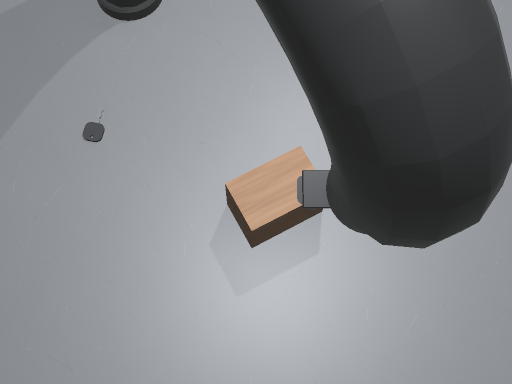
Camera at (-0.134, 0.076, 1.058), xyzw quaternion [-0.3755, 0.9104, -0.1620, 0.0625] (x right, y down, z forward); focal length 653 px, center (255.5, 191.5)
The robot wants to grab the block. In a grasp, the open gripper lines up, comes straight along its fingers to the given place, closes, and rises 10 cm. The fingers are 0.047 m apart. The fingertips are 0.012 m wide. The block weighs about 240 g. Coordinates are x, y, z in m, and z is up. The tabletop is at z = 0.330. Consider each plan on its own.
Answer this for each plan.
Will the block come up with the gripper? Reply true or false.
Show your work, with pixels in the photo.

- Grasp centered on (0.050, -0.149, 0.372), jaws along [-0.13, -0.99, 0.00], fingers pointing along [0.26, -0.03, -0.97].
Open fingertips: (259, 170) and (292, 147)
Their height above the table: 0.042 m
Way in: a finger hits the block at (265, 170).
Answer: false

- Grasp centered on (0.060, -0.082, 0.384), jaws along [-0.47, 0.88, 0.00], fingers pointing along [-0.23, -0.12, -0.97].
Open fingertips: (220, 207) and (233, 169)
Their height above the table: 0.054 m
Way in: clear.
The fingers overlap it by 0.016 m from their tips.
They meet a corner or a slope.
That's too steep for friction to hold.
Answer: false
